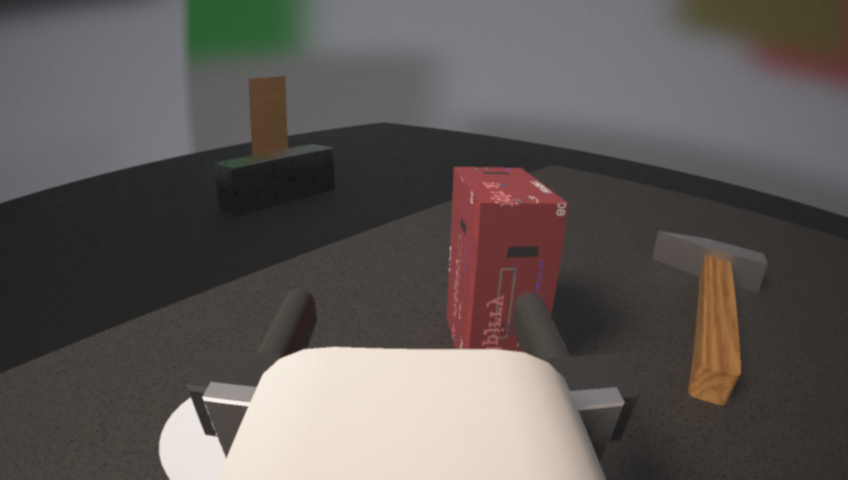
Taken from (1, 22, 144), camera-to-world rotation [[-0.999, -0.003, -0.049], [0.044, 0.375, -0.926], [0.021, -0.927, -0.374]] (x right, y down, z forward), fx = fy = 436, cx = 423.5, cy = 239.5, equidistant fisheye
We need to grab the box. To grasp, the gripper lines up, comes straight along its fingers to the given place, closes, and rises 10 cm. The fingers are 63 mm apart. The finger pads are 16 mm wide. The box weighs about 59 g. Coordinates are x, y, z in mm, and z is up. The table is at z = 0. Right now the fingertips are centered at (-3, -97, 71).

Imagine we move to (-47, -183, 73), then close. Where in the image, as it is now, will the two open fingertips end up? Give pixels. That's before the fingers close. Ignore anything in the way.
(436, 216) and (556, 219)

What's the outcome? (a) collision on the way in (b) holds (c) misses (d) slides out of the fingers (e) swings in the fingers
b

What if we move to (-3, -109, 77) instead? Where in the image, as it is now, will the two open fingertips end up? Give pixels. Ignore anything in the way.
(321, 275) and (506, 278)

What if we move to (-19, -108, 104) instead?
(365, 201) and (561, 205)
